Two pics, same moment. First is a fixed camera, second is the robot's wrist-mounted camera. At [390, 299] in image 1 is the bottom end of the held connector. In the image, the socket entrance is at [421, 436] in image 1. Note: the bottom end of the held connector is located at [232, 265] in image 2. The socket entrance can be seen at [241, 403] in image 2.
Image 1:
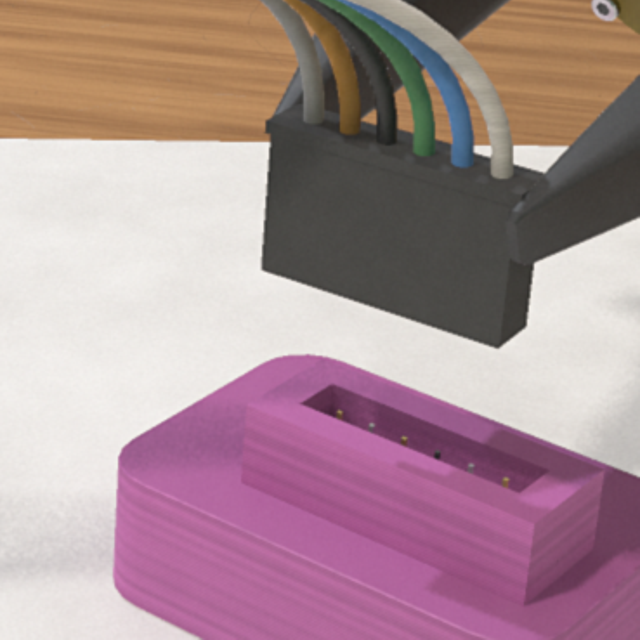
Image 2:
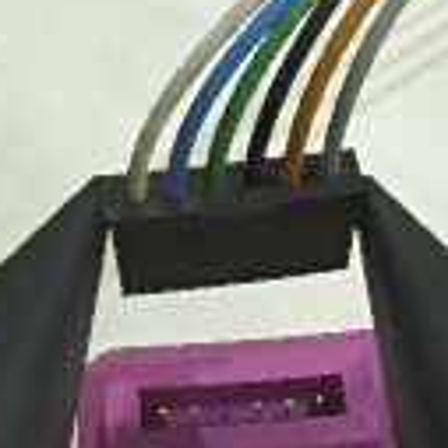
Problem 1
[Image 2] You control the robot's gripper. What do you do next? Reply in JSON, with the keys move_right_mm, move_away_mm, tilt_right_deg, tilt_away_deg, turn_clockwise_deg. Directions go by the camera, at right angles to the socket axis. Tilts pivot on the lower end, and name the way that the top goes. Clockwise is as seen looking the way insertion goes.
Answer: {"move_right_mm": 1.8, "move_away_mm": -14.1, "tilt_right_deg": 0, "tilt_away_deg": 0, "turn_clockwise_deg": 4}

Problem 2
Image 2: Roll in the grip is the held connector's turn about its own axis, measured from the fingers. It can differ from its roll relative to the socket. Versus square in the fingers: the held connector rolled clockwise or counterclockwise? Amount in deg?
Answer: 8° counterclockwise
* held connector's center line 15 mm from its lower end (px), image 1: [399, 204]
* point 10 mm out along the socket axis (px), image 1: [428, 379]
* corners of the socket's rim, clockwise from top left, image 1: [299, 403], [332, 383], [550, 470], [519, 493]
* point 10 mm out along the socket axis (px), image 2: [242, 381]
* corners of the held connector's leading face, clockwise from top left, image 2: [119, 257], [337, 231], [347, 270], [122, 298]
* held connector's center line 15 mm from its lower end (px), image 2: [232, 217]
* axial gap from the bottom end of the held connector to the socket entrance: 29 mm
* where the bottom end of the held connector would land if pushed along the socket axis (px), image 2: [232, 340]
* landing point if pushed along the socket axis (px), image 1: [373, 472]
